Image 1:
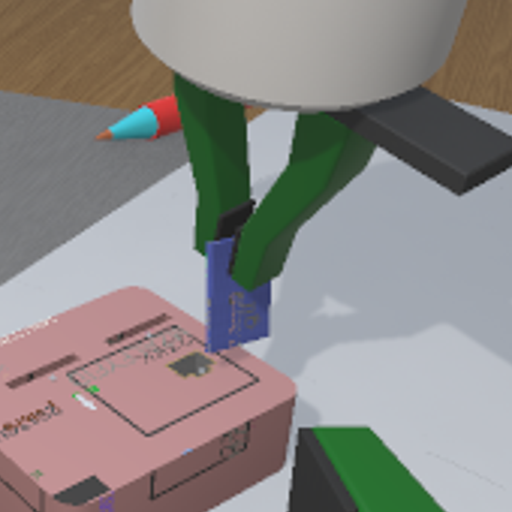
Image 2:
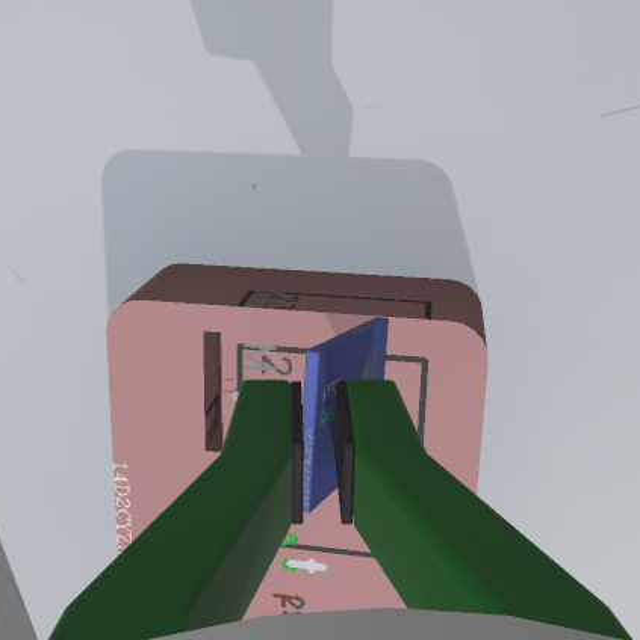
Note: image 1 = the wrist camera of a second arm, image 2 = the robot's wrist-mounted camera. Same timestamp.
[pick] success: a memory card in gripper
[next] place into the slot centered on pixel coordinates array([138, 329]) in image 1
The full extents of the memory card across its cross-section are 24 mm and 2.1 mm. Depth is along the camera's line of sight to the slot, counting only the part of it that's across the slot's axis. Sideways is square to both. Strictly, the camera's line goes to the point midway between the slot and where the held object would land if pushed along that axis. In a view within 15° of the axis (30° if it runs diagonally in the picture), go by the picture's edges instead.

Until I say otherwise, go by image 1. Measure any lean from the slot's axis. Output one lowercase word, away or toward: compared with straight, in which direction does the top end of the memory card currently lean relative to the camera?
away

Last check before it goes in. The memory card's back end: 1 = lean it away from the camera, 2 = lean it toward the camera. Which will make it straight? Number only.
2

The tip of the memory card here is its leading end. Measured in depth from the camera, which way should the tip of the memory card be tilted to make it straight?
Away from the camera

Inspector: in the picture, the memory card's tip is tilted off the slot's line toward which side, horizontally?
Right

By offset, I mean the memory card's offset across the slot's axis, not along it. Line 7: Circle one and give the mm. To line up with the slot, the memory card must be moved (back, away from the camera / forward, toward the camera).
Back, away from the camera, 16.2 mm

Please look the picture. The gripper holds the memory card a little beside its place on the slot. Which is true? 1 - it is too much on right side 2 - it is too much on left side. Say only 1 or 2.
1

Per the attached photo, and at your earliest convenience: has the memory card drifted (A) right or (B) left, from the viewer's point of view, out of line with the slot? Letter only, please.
A

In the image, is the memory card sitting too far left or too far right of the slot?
Right
